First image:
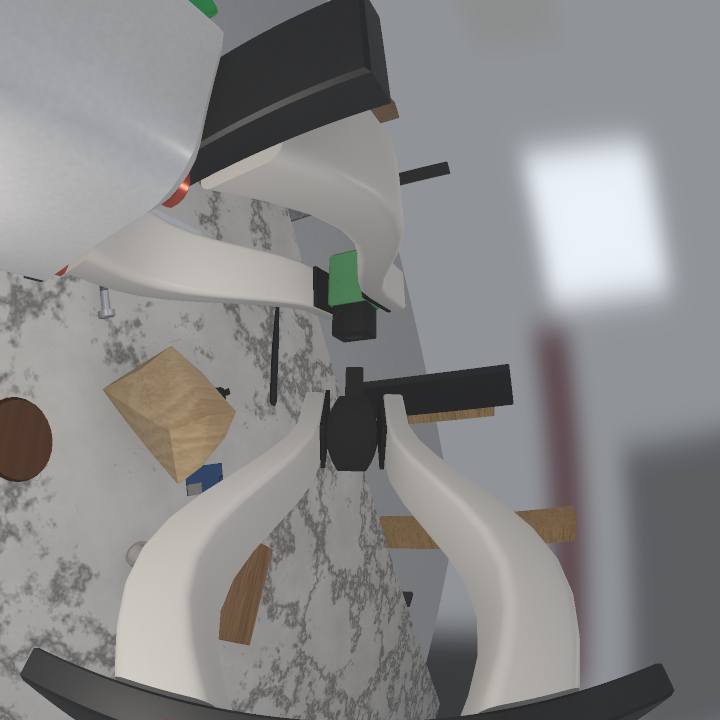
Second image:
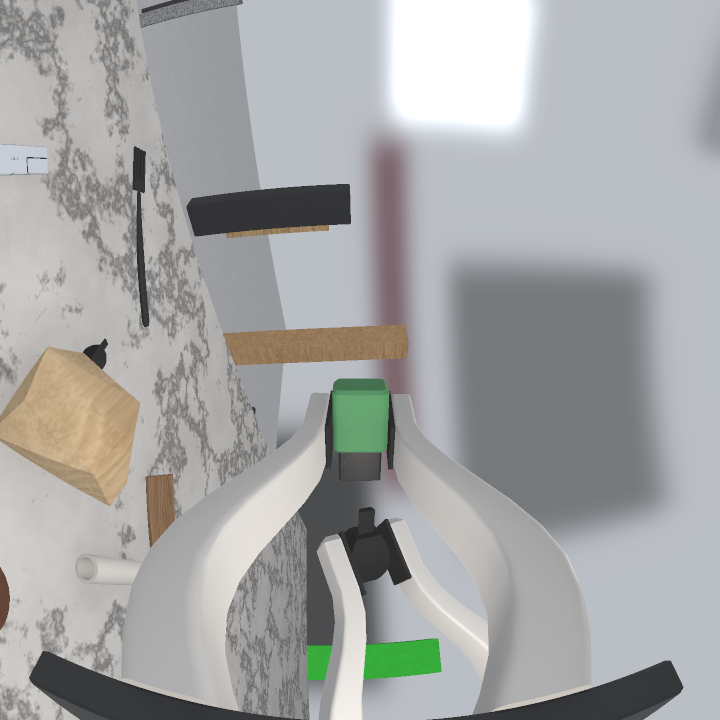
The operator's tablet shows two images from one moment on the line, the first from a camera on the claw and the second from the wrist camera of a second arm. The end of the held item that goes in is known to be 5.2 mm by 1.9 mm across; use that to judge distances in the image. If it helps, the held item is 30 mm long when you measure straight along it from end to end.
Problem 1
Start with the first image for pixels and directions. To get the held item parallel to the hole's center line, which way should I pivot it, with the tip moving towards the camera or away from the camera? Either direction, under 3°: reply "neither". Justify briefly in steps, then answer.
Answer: If it were straight, the held item would be seen about 78° from end-on
It's seen about 78° from end-on
Its back end leans 78 - 78 = 0°
Answer: neither
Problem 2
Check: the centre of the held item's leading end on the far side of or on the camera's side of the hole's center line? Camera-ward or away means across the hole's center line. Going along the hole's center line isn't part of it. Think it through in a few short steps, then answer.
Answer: The first image: tip at [355, 367], hole at [354, 337]
The second image: tip at [366, 509], hole at [359, 473]
Let g be the gap along the axis, d the offset away from the first image's camera, and s the offset to the right in the first image
s ≈ 0.2 mm
In the first image it looks 8.9 mm out along the axis: 0.96 g + 0.29 d = 8.9
In the second image it looks 11.0 mm out along the axis: 0.85 g - 0.48 d - 0.23 s = 11.0
Solving: g = 10.6 mm, d = -4.3 mm
Answer: Camera's side
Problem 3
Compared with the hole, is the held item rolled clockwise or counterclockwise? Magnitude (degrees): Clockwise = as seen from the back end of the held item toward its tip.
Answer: 19° clockwise
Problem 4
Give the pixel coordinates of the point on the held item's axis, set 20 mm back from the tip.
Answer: [353, 435]
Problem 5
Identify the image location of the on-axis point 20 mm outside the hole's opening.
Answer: [354, 401]
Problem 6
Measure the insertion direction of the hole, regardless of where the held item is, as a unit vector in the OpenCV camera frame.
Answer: [0.00, -0.97, 0.23]
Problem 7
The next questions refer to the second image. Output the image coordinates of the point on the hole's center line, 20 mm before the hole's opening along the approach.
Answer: [358, 525]
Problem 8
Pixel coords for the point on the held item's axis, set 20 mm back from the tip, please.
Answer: [363, 556]
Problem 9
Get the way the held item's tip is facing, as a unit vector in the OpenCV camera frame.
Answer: [0.03, -0.96, -0.27]
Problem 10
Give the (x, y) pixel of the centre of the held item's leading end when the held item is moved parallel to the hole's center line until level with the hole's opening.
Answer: [366, 480]
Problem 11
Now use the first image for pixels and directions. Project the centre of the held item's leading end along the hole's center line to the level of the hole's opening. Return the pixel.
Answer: [355, 333]
